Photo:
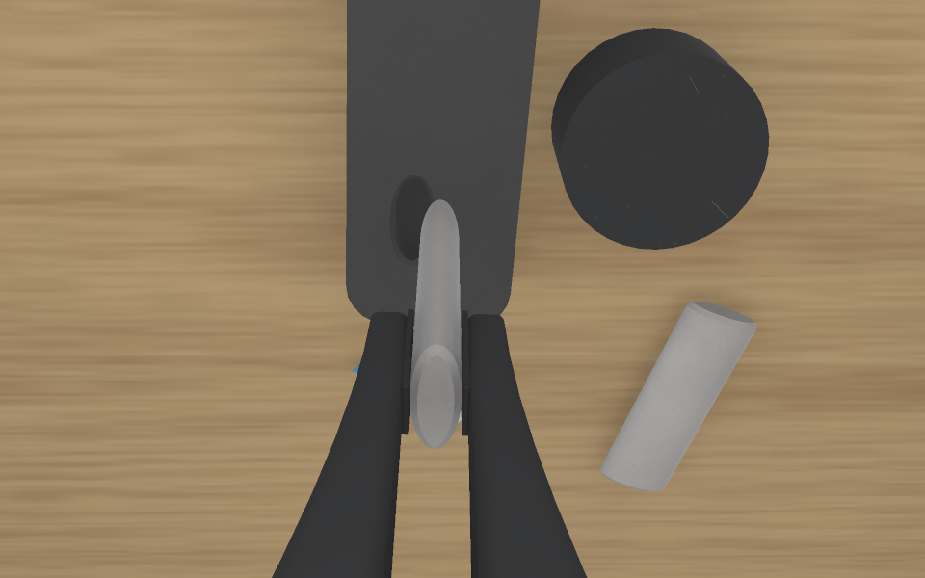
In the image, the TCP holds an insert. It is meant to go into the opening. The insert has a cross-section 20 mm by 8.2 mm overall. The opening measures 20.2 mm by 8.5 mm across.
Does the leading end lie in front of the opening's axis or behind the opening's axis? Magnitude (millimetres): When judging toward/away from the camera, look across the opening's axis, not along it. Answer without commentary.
0 mm

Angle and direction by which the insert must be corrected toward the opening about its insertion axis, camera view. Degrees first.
1.7° clockwise

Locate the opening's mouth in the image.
[412, 221]

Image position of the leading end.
[439, 240]

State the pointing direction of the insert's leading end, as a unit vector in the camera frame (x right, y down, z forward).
[-0.01, -0.48, 0.88]

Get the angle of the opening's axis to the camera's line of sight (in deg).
24.3 degrees

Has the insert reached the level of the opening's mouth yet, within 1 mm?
no

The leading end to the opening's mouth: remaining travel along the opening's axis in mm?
10 mm

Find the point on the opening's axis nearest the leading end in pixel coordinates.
[411, 241]

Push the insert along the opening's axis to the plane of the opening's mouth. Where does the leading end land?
[440, 221]

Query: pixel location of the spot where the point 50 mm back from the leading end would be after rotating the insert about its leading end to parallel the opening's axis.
[436, 371]
